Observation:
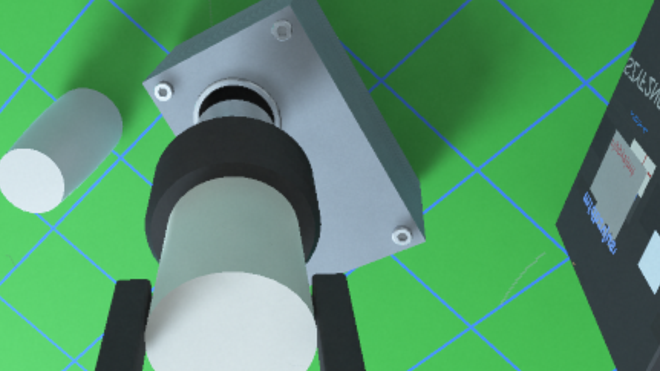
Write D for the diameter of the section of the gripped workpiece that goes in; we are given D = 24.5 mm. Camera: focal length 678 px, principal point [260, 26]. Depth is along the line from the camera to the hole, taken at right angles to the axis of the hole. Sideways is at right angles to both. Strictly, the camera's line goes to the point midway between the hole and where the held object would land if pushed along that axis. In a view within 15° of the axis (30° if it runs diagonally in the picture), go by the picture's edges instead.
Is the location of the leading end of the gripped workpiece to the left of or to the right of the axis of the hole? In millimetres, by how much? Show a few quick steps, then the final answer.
Tip at [234, 134], hole at [236, 121]
Gap along the axis ≈ 10.1 mm
Pushed straight in, it lands at [241, 120]
Its miss has a component of 4.2 px to the right
Scale that way ≈ 3.17 px/mm
Offset = 4.2 / 3.17 = 1.3 mm
=> right, 1.3 mm
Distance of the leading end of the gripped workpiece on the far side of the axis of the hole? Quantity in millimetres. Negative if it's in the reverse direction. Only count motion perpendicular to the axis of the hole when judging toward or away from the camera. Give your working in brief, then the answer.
Tip at [234, 134], hole at [236, 121]
Gap along the axis ≈ 10.1 mm
Pushed straight in, it lands at [241, 120]
Its miss has a component of 3.6 px nearer to the camera
Scale that way ≈ 2.84 px/mm
Offset = 3.6 / 2.84 = 1.3 mm
=> -1.3
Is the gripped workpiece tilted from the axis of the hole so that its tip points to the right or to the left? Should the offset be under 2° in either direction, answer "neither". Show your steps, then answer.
Tip at [234, 134]
50 mm back along its center line: [233, 242]
If it were straight, that would be at [190, 228]
The difference has a component of 45.0 px to the right
At about 4.31 px/mm, that's 45.0 / 4.31 = 10.4 mm
Its back end leans asin(10.4 / 50) = 12° that way, so its tip points to the left
=> left
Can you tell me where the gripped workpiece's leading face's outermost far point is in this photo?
[220, 165]
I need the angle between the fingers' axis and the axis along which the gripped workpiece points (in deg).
0°
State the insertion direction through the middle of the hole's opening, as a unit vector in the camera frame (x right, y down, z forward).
[0.17, -0.29, 0.94]
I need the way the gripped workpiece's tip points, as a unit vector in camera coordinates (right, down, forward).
[-0.03, -0.36, 0.93]
